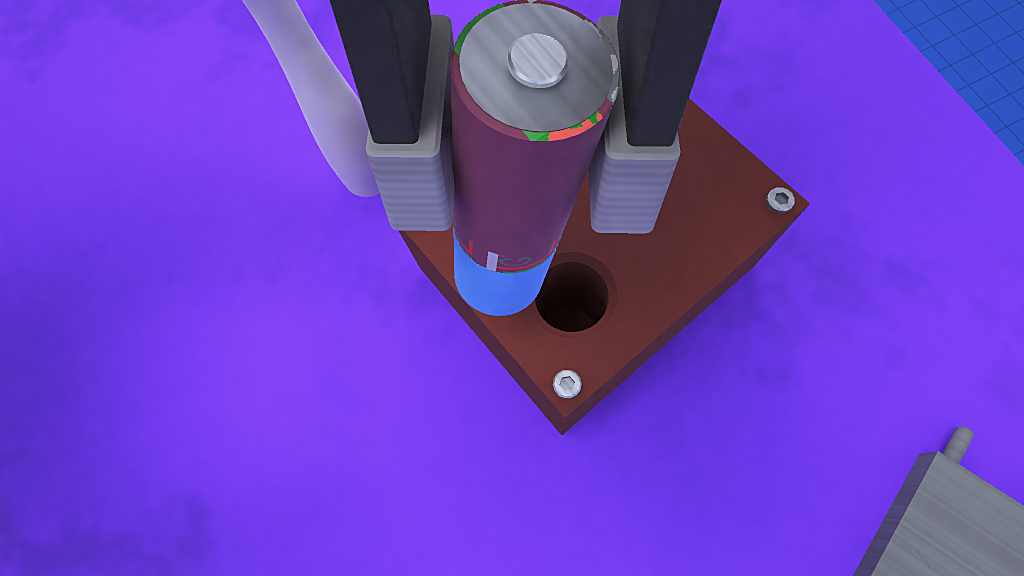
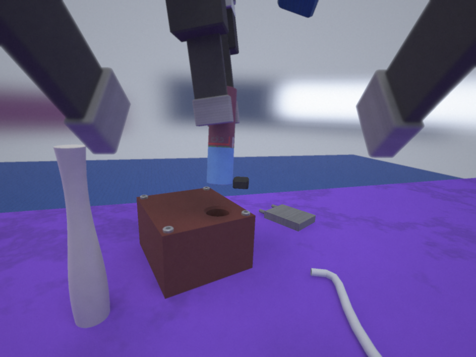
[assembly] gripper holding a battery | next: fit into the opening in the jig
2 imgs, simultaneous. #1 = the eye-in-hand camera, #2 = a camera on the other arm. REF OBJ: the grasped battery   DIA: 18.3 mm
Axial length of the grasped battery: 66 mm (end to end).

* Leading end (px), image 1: [498, 273]
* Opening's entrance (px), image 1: [571, 293]
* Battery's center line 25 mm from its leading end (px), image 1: [507, 222]
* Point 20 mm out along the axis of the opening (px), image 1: [574, 265]
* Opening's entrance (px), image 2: [217, 210]
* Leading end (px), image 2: [219, 183]
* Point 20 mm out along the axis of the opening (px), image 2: [218, 187]
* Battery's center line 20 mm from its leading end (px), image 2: [220, 154]
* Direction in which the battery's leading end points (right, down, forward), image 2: [-0.05, 0.99, 0.11]
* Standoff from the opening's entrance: 28 mm
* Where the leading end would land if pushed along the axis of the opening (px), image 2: [218, 219]
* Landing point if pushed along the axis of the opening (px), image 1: [507, 311]

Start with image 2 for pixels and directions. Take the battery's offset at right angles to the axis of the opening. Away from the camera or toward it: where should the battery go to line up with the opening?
Away from it

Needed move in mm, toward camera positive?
-17 mm

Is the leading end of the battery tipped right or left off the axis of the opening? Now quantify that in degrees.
1° left

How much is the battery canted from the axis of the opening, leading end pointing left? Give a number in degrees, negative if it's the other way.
1

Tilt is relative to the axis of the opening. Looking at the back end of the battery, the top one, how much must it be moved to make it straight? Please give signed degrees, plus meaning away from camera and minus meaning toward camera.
-8°

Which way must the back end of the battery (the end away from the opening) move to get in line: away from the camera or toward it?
Toward it
